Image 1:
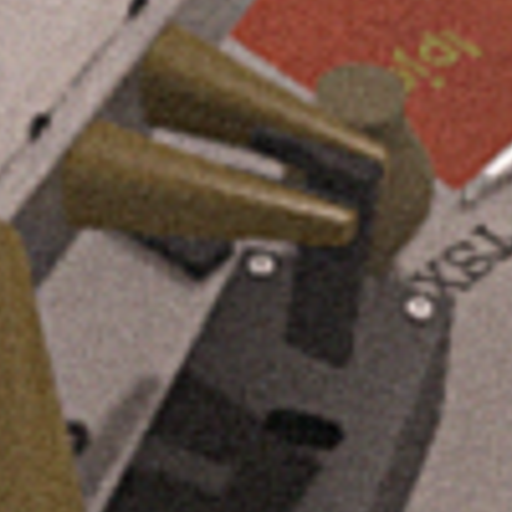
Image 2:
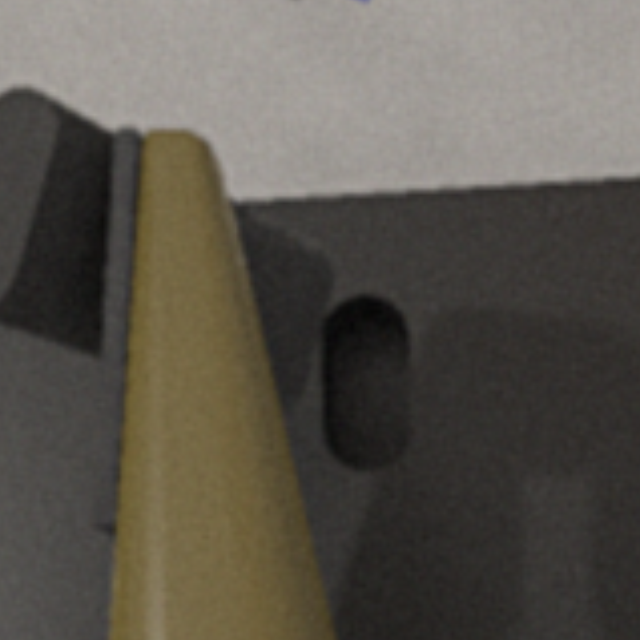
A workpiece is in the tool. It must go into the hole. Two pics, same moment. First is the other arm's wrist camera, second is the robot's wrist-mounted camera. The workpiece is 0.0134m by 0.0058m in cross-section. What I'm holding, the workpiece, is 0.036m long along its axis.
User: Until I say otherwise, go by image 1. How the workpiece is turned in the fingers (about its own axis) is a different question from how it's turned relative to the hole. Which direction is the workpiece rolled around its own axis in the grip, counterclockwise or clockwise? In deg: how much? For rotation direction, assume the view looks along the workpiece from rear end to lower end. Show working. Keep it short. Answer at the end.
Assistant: Across its lower end, its midline runs from [287, 334] to [347, 365]
Square in the fingers, that would run from [282, 338] to [352, 361]
So it's rolled about 15° clockwise
So: Clockwise, 15°
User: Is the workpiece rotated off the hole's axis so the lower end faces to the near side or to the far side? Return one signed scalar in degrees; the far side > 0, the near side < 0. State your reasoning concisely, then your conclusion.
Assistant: If it were straight, the workpiece would be seen about 40° from end-on
It's seen about 59° from end-on
Its rear end leans 59 - 40 = 19° to the far side, so its lower end points to the near side
So: -19
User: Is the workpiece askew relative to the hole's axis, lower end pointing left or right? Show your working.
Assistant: Lower end at [317, 349]
30 mm back along its center line: [340, 195]
If it were straight, that would be at [318, 227]
The difference has a component of 22.8 px right
At about 6.18 px/mm, that's 22.8 / 6.18 = 3.7 mm
Its rear end leans asin(3.7 / 30) = 7° that way, so its lower end points left
So: Left
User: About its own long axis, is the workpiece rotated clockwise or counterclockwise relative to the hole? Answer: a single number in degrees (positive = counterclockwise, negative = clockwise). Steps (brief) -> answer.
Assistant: Across its lower end, its midline runs from [287, 334] to [347, 365]
Matched to the hole, that would run from [281, 339] to [353, 360]
So it's rolled about 19° clockwise
So: -19
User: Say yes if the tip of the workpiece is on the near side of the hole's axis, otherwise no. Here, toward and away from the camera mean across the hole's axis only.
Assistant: No
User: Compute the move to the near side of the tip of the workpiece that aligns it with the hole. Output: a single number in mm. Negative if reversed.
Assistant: 3.9
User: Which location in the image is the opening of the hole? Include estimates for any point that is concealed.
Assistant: [304, 428]
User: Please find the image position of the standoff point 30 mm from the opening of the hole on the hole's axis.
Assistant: [304, 318]
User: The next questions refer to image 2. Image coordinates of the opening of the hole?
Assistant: [366, 382]
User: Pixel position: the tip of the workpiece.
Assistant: [286, 328]
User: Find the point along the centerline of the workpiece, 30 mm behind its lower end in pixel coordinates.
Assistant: [54, 224]
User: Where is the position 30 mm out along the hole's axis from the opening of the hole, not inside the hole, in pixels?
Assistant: [326, 293]
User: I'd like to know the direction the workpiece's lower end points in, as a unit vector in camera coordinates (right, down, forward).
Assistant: [0.33, 0.23, 0.92]
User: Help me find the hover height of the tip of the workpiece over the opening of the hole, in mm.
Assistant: 17.4 mm
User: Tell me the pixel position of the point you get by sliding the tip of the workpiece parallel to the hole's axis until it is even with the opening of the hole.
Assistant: [313, 376]
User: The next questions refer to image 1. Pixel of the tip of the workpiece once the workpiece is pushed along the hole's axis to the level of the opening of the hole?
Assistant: [316, 412]
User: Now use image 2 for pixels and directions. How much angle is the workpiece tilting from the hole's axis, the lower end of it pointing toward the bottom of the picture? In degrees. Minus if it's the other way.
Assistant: -1
